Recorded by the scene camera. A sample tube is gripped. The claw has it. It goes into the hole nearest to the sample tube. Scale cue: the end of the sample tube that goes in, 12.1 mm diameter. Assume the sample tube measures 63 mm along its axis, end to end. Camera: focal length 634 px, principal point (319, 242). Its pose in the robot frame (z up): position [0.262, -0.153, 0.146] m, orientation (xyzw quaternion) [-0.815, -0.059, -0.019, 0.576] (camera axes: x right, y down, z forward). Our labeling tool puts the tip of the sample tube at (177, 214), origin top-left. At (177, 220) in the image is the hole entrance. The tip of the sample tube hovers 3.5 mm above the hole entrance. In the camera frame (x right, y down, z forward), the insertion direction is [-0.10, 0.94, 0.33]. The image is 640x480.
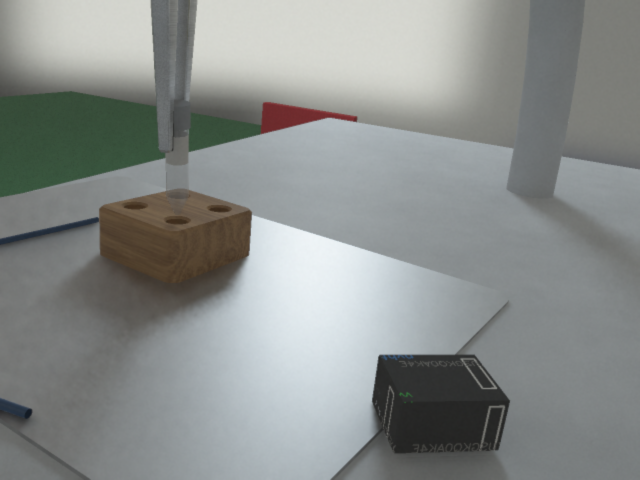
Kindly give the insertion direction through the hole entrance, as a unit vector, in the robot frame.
[0.00, 0.00, -1.00]

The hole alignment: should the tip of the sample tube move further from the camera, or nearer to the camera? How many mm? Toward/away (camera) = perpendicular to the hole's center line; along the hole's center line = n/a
0 mm

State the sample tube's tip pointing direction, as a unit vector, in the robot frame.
[0.00, 0.12, -0.99]

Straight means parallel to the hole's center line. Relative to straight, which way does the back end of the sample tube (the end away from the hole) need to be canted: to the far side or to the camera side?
Far side

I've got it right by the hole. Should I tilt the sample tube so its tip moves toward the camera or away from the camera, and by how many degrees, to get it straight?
Tip toward the camera, 6°

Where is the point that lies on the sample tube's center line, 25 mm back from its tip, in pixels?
(177, 172)

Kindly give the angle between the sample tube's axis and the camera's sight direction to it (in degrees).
66

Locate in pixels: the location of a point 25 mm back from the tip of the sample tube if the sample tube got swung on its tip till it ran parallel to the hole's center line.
(178, 170)

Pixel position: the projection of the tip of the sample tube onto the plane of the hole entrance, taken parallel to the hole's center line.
(177, 219)

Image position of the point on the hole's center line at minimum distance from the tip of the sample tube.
(177, 214)
